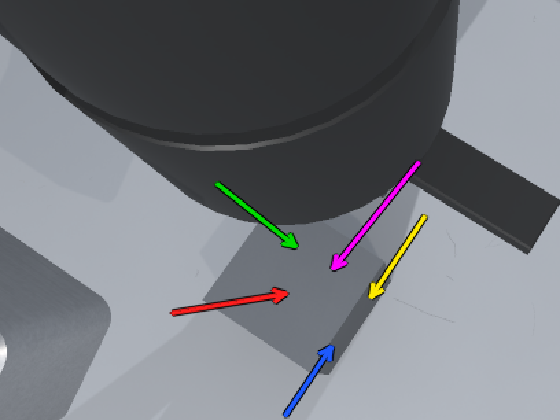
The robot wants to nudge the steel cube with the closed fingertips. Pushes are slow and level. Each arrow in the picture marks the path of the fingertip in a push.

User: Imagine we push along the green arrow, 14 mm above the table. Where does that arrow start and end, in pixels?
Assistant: From (217, 184) to (295, 246)

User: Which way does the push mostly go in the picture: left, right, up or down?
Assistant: right

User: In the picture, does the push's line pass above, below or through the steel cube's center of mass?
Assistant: Above it

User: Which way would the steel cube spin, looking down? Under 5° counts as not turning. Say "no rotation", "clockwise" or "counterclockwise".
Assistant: clockwise
